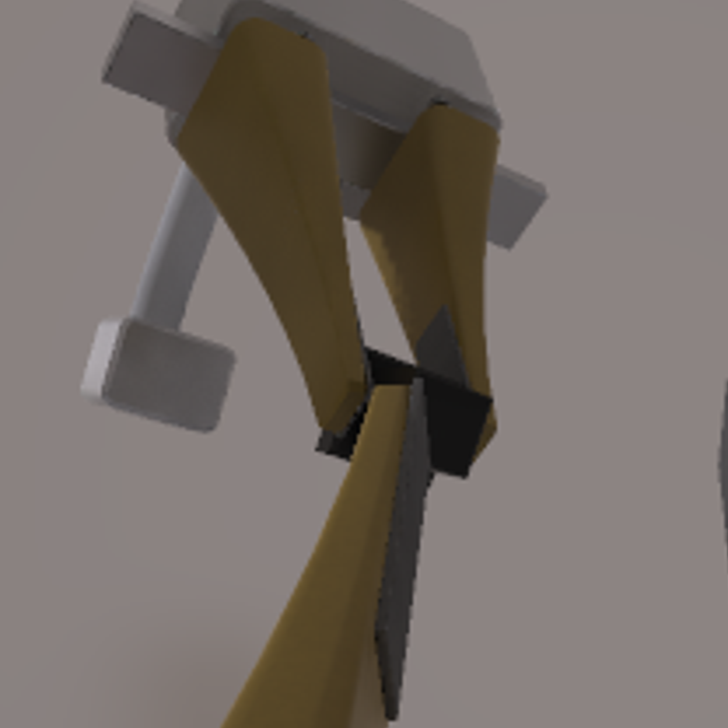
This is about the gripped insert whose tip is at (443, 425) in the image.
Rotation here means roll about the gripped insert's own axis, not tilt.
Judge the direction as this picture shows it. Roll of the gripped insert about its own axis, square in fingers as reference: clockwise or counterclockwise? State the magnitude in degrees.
clockwise, 3.1 degrees

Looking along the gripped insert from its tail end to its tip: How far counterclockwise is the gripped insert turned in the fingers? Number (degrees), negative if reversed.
3.1

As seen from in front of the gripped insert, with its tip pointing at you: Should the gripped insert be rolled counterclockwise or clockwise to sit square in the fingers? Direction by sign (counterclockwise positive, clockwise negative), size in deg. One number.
3.1
